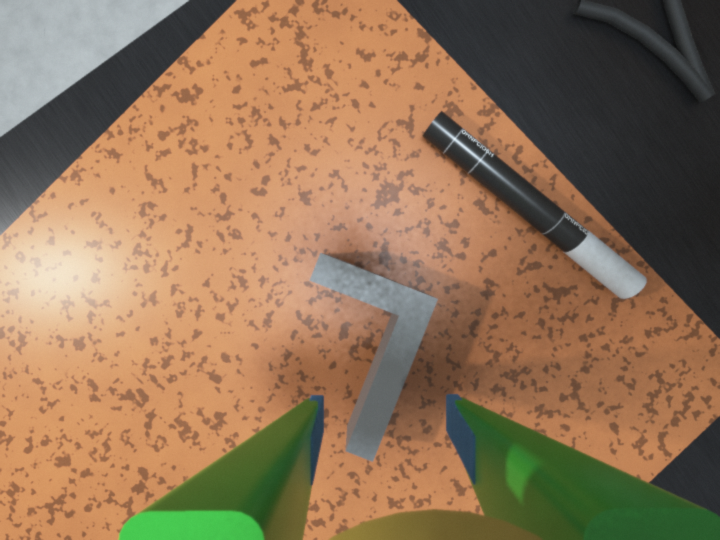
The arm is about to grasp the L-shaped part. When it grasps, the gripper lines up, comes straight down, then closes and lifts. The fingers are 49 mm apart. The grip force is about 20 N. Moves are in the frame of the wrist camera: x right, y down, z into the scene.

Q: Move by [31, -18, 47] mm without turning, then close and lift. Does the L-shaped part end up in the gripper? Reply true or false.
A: false

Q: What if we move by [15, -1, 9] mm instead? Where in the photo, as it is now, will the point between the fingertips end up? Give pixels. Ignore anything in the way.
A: [419, 403]

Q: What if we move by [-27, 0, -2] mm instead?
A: [316, 415]
